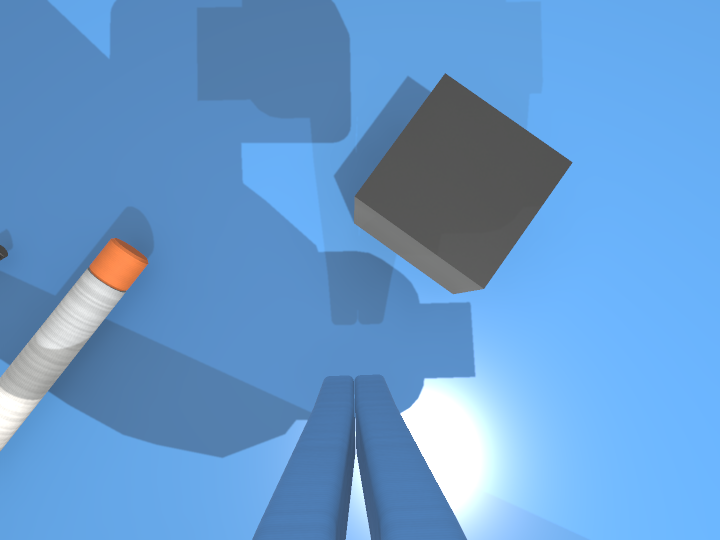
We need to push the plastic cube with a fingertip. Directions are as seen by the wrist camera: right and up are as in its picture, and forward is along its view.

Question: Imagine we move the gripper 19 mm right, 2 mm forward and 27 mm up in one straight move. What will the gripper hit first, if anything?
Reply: Nothing

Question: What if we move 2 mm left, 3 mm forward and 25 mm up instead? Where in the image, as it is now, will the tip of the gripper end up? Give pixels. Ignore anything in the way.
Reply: (350, 326)

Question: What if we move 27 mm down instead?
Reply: (354, 481)
